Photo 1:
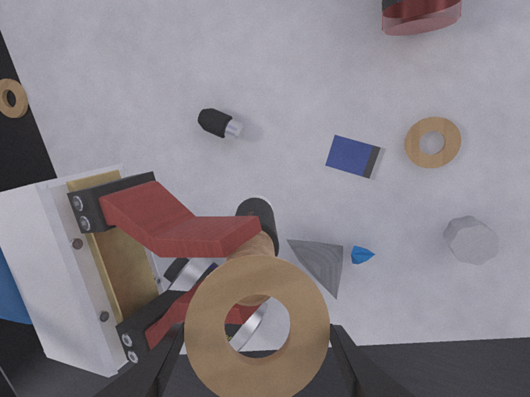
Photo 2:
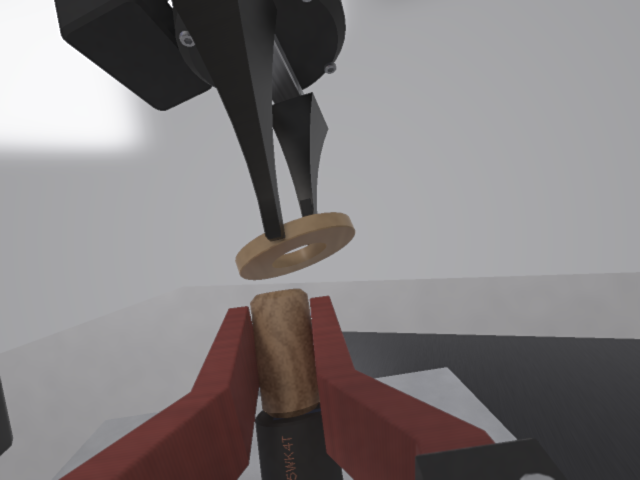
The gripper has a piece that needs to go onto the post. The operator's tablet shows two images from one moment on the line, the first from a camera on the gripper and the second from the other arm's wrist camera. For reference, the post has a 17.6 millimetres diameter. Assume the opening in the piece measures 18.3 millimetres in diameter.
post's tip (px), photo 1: (249, 282)
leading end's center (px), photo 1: (257, 324)
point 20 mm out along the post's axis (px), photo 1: (246, 317)
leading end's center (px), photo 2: (299, 255)
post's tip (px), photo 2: (278, 291)
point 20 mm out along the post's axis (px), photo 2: (269, 229)
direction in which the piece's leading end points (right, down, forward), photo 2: [0.37, 0.89, -0.28]
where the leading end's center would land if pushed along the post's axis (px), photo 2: (304, 287)
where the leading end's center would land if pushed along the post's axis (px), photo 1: (257, 306)

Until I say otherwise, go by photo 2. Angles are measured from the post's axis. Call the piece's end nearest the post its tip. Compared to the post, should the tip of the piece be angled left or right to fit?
Left.

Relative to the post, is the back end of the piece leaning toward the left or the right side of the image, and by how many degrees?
Toward the left side, 12 degrees

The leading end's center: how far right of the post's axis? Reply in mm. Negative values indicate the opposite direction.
8.1

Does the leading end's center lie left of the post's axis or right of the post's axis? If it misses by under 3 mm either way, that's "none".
right

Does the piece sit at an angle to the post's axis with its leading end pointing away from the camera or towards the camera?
towards

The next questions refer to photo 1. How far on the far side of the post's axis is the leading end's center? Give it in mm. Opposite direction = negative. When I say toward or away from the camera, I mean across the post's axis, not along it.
7.6
